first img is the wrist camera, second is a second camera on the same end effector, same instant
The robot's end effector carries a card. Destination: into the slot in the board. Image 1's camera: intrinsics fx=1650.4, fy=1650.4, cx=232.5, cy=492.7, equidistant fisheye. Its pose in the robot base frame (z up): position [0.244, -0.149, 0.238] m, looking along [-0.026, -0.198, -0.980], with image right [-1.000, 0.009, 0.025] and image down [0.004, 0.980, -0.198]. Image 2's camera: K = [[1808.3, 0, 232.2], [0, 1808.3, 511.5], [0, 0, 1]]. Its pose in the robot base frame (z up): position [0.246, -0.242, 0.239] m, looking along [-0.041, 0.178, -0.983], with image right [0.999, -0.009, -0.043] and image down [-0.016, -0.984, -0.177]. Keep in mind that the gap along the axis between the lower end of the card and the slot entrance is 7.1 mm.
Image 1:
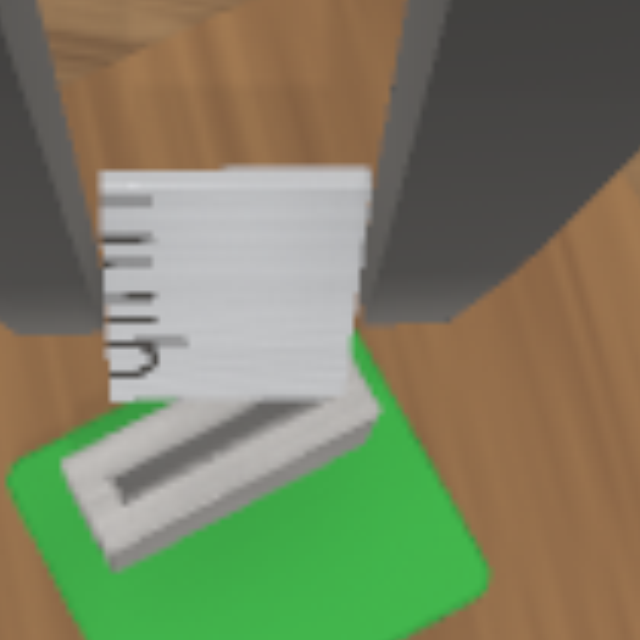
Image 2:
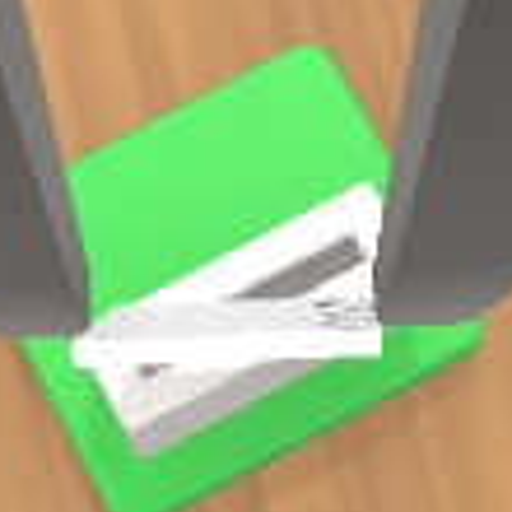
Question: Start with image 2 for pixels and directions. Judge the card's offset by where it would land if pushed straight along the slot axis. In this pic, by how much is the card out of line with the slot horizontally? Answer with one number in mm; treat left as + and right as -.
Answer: +0.8 mm

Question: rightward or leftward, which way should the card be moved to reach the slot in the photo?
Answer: rightward

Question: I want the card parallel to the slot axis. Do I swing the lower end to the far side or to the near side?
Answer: Near side

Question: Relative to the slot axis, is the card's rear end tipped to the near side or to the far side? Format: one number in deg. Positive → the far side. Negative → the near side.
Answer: -21

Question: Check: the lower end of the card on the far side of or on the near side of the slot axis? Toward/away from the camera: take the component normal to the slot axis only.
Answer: Near side

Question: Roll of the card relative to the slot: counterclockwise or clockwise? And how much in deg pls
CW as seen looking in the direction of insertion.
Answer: Clockwise, 26°

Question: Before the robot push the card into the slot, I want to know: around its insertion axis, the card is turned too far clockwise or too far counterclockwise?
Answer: Too far clockwise

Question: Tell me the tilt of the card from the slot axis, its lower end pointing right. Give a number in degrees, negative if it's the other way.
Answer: 3

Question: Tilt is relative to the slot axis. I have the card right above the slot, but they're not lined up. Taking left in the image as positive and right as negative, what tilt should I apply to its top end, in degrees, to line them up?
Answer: -3°
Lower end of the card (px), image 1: (227, 392)
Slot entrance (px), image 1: (221, 435)
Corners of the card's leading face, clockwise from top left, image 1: (110, 385), (341, 382), (343, 398), (110, 402)
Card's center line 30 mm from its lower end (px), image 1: (235, 191)
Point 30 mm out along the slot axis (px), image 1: (227, 357)
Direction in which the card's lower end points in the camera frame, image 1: [-0.03, 0.55, 0.84]
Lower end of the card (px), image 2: (242, 311)
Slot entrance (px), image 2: (249, 303)
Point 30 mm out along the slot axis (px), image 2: (236, 198)
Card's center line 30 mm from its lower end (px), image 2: (227, 345)
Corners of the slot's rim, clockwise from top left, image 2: (131, 349), (351, 233), (366, 257), (145, 374)
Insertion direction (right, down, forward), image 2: [0.04, 0.18, 0.98]
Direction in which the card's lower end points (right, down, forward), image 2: [0.04, -0.20, 0.98]
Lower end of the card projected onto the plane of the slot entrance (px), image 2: (244, 332)
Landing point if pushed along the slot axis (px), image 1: (225, 409)

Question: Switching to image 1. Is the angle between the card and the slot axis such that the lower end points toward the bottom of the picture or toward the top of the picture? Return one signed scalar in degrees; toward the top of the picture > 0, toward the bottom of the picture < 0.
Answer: -22
